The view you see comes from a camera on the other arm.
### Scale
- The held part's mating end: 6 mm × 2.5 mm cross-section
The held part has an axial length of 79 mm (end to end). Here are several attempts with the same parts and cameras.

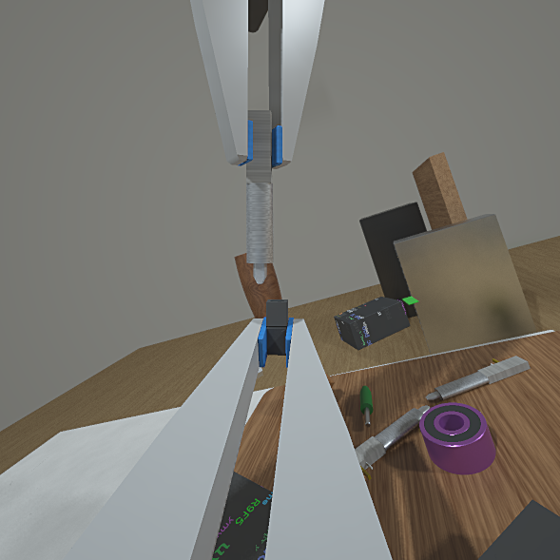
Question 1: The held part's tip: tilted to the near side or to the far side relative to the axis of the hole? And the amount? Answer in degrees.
1° to the far side
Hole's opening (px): (277, 300)

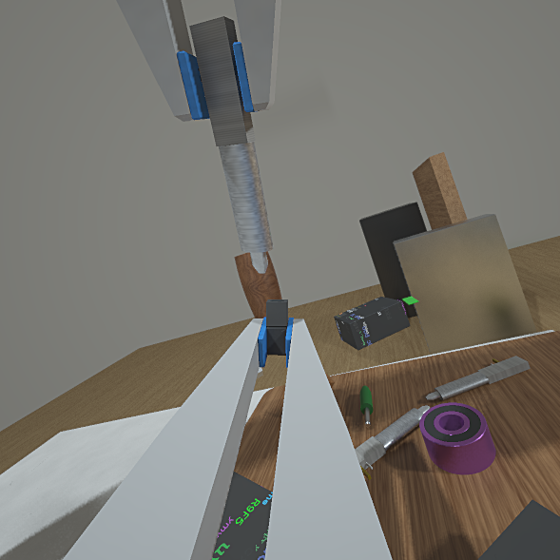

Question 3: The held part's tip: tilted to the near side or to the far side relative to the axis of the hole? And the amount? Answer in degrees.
20° to the far side
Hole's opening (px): (277, 300)

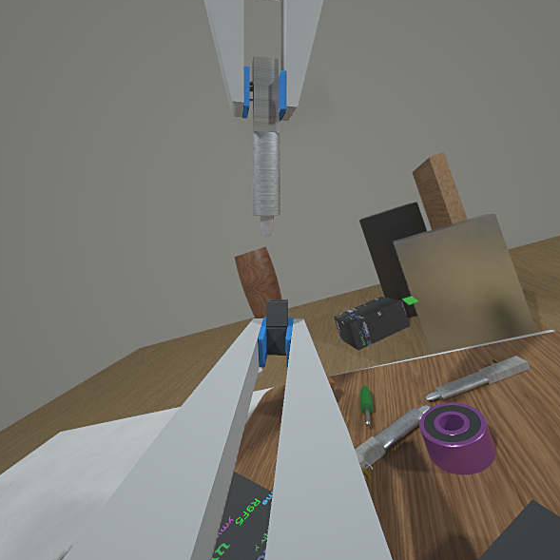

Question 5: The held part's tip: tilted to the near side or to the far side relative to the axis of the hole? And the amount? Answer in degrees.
0°
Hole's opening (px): (277, 300)
